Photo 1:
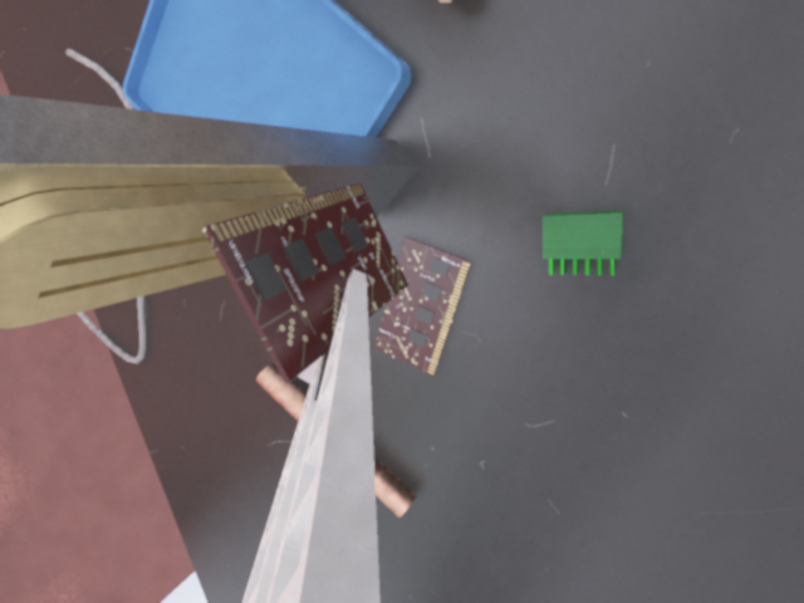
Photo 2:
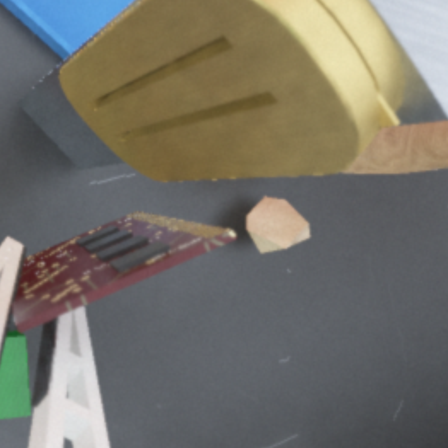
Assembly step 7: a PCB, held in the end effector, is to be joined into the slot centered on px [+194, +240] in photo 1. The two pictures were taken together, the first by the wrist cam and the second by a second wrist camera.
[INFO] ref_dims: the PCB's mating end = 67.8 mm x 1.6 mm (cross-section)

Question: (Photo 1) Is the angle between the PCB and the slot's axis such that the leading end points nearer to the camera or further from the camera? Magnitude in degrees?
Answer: nearer, 18°

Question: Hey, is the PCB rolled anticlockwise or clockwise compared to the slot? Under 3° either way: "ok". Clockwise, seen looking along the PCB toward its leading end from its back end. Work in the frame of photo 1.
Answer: ok

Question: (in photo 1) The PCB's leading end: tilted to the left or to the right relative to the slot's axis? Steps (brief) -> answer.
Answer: Leading end at (298, 200)
20 mm back along its center line: (331, 266)
If it were straight, that would be at (346, 254)
The difference has a component of 17.0 px to the left
At about 3.68 px/mm, that's 17.0 / 3.68 = 4.6 mm
Its back end leans asin(4.6 / 20) = 13° that way, so its leading end points to the right
Answer: right

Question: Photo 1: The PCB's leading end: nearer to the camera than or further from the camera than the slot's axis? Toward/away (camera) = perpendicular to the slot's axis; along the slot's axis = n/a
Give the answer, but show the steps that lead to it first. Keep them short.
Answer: Photo 1: leading end at (298, 200), slot at (194, 240)
Photo 2: leading end at (176, 221), slot at (174, 122)
Let g be the gap along the axis, d the offset away from photo 1's camera, and s the offset to the right in photo 1
s ≈ 27.4 mm
In photo 1 it looks 6.5 mm out along the axis: 0.89 g + 0.45 d - 0.05 s = 6.5
In photo 2 it looks 15.0 mm across the axis (right is positive): -0.74 d + 0.67 s = 15.0
Solving: g = 6.5 mm, d = 4.5 mm
Answer: further
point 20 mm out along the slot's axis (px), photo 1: (243, 299)
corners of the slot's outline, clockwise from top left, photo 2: (115, 134), (266, 92), (275, 104), (121, 141)
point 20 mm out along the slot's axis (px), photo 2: (96, 199)
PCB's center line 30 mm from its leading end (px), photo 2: (44, 277)
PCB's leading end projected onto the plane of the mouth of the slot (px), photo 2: (196, 199)
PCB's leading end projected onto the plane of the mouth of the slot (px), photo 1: (283, 182)

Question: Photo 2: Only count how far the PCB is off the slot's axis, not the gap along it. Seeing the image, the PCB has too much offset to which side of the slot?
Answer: The right

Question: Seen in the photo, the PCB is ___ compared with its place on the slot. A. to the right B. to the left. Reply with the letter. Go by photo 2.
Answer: A

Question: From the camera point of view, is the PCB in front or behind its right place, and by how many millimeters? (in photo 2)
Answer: Behind, 24.2 mm

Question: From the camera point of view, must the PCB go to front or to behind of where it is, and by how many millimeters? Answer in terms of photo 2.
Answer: To front, 24.2 mm
